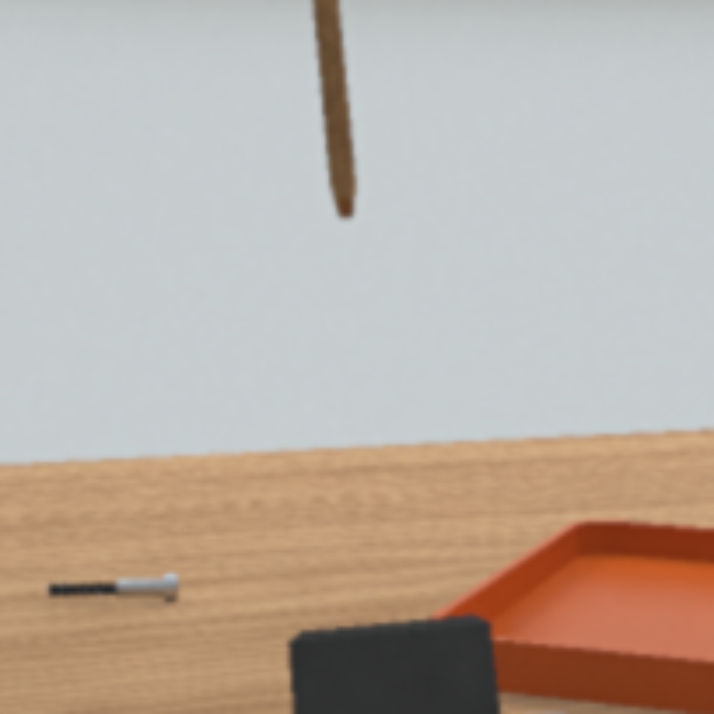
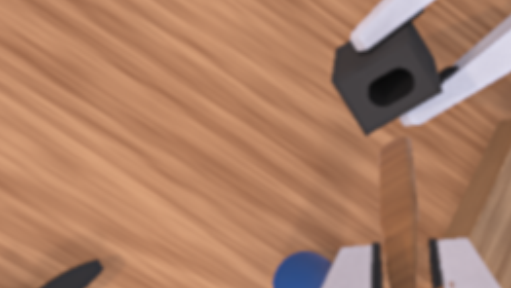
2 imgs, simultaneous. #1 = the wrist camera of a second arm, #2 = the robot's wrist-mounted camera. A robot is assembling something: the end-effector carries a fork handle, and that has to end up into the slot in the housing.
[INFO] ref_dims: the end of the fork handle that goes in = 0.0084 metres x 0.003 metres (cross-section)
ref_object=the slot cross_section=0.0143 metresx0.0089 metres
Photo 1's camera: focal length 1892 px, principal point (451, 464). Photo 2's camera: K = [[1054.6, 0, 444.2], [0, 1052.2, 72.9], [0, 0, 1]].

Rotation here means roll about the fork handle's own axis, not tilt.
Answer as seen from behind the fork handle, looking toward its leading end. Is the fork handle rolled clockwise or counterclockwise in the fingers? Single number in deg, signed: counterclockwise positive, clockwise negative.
27
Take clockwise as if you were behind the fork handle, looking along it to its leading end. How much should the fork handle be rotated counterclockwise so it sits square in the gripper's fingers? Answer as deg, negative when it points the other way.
-27
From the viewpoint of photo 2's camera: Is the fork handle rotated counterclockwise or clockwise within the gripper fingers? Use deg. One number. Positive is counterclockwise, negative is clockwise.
27
